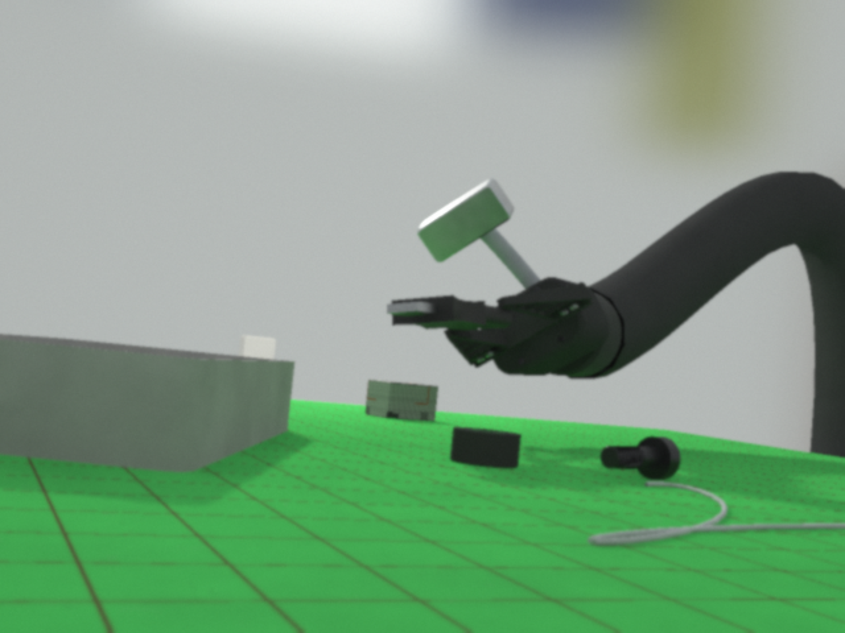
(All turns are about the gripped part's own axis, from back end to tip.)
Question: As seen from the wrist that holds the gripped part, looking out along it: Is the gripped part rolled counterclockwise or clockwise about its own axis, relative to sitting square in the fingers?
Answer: counterclockwise
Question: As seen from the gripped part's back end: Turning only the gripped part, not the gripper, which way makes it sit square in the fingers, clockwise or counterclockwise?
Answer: clockwise
